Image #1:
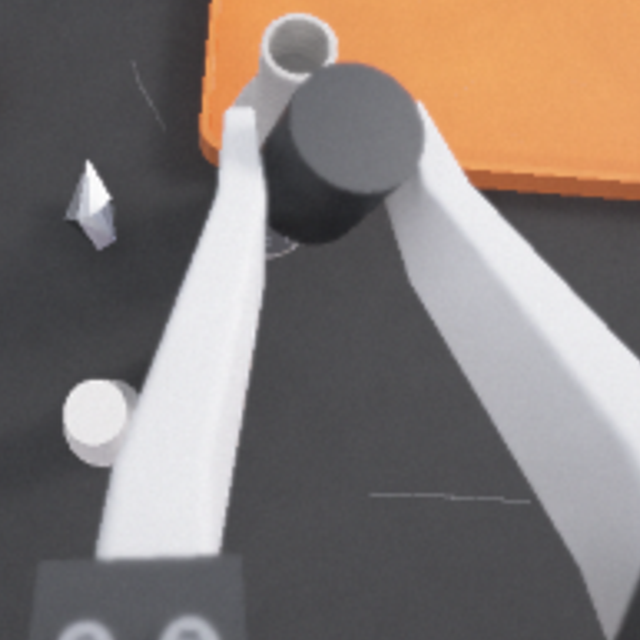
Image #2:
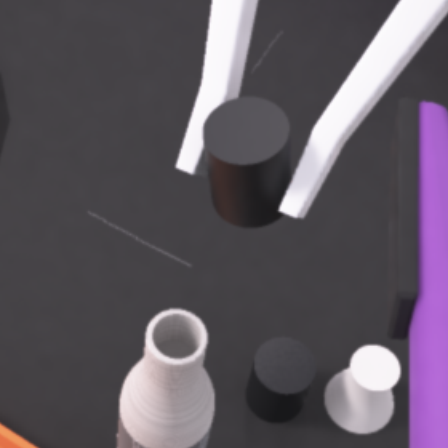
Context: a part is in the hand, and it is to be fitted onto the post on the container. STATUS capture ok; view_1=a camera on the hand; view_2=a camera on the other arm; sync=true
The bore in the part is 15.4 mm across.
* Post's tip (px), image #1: [299, 46]
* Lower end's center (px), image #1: [306, 186]
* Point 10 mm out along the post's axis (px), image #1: [304, 20]
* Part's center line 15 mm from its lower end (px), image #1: [335, 152]
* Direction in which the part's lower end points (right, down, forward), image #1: [-0.18, 0.39, 0.90]
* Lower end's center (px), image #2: [252, 195]
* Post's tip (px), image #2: [177, 336]
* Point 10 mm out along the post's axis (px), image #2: [179, 317]
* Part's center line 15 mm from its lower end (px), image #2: [248, 157]
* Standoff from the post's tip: 17 mm
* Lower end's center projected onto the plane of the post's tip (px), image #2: [244, 231]
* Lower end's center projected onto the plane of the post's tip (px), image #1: [297, 218]

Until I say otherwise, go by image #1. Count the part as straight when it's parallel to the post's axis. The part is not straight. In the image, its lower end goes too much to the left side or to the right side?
left

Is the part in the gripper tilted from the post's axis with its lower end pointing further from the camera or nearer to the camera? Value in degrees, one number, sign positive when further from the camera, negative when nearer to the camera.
-3.8

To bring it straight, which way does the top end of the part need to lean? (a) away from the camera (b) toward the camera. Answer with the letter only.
b

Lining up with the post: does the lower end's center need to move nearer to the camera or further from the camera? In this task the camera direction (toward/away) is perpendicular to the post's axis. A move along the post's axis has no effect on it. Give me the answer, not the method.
Further

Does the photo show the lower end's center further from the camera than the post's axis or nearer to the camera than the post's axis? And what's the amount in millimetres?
34 mm nearer

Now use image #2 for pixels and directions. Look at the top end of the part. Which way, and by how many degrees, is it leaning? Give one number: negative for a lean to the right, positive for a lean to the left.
+10.6°

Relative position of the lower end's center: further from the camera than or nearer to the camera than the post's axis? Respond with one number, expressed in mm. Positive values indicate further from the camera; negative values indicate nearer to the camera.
32
